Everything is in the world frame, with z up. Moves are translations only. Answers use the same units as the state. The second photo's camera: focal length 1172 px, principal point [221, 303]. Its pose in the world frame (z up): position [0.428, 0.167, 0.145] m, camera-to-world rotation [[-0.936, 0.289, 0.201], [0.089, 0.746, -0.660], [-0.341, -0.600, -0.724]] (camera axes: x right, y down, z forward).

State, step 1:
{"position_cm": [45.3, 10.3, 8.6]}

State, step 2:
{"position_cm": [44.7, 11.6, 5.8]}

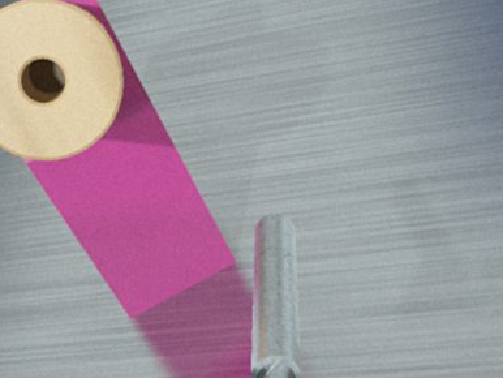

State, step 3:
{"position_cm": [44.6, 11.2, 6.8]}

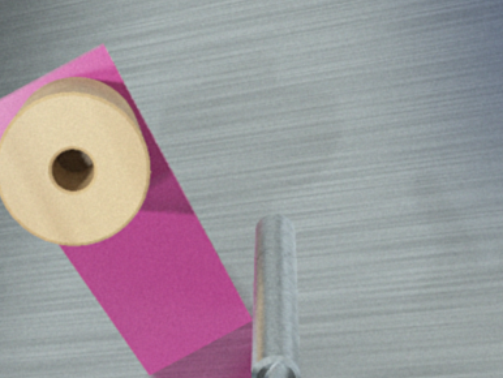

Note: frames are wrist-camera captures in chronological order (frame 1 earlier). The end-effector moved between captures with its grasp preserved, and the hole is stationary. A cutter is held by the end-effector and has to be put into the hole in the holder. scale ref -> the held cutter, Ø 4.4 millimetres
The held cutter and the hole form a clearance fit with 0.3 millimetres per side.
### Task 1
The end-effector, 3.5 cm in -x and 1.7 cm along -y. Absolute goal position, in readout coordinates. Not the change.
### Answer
[41.1, 9.5, 6.8]
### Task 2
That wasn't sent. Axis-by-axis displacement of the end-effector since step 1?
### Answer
[-0.7, 0.9, -1.8]
